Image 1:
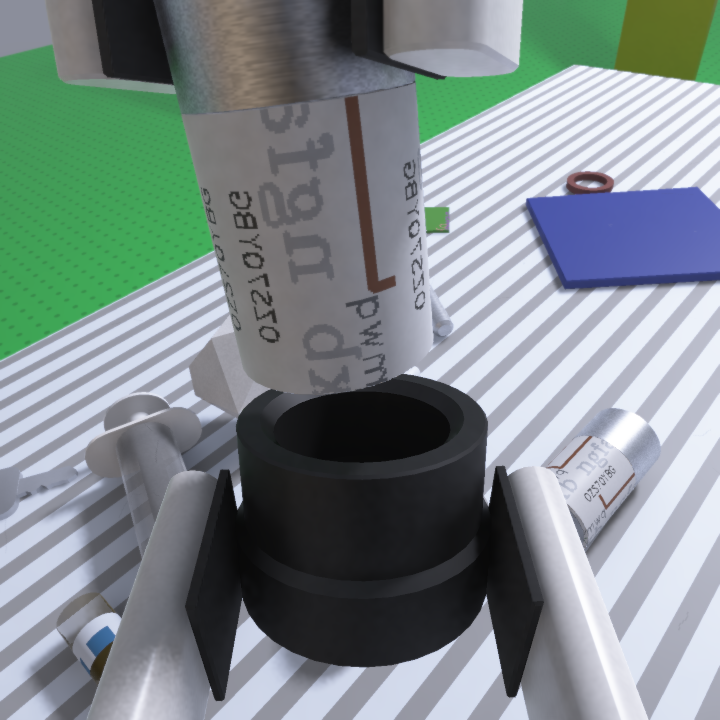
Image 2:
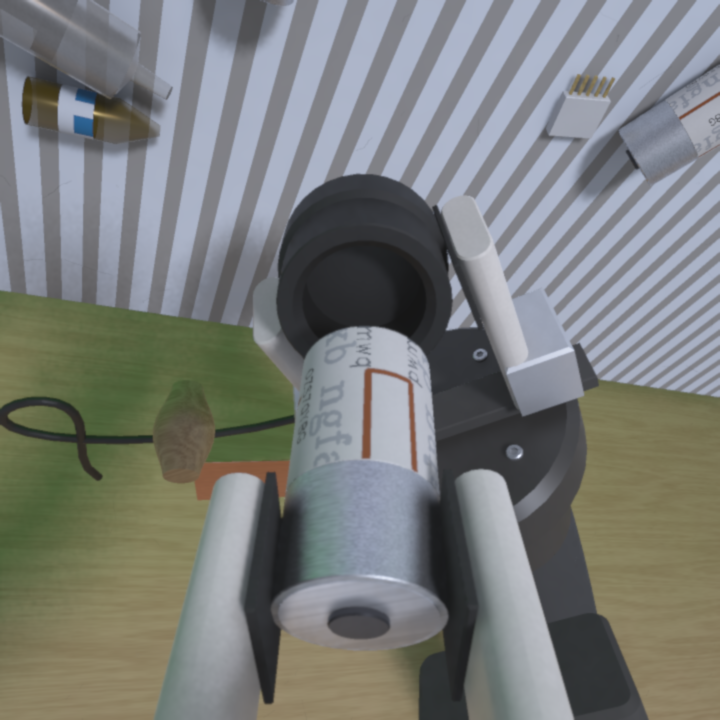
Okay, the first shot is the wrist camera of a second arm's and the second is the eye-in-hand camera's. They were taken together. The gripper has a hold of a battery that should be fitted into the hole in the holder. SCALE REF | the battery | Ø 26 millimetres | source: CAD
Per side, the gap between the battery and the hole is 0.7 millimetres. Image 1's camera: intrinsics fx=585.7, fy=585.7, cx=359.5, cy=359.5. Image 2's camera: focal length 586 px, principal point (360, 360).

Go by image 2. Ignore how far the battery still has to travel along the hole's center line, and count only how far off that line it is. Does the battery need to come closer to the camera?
Yes.
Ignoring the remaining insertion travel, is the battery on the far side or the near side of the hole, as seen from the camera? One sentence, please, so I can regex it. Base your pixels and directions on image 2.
It is on the far side.
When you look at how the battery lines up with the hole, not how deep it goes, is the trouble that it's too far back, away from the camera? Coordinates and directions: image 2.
Yes
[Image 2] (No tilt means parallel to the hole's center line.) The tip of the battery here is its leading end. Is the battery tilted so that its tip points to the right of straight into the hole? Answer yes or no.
yes
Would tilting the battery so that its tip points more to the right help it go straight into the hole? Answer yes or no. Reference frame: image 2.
no
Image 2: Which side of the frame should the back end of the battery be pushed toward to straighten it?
Right
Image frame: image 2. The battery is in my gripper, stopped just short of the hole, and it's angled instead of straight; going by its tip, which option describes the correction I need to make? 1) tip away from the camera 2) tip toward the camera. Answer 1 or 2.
1
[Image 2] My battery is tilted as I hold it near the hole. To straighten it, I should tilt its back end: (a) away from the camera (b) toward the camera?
b
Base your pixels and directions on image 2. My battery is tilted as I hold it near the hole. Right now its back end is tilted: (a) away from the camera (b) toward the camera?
a
